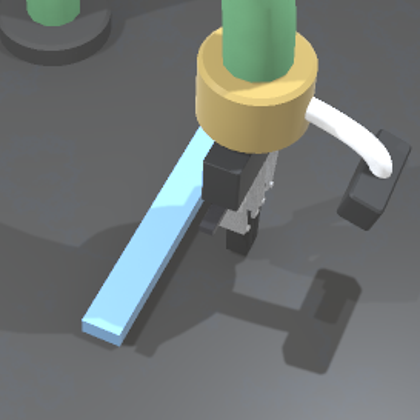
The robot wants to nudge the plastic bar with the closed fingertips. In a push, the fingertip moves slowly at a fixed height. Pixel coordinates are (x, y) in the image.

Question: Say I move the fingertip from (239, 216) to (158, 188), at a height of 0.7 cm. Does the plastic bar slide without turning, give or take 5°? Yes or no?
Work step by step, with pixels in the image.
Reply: In the image, it goes mostly left.
The center of mass is at (169, 217).
The push's line passes above the center of mass.
Pushing left, above the center of mass, turns it counterclockwise.
Answer: No
